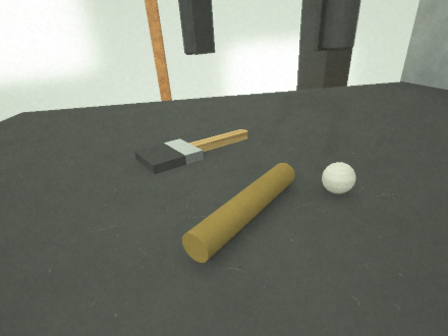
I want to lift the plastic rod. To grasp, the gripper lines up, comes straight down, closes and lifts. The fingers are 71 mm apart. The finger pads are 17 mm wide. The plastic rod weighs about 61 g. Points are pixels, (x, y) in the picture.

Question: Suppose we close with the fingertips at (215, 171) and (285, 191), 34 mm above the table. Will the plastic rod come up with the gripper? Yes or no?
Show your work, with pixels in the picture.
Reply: Way in: clear.
Between the pads: nothing. They close 10 mm short of it.
Answer: No
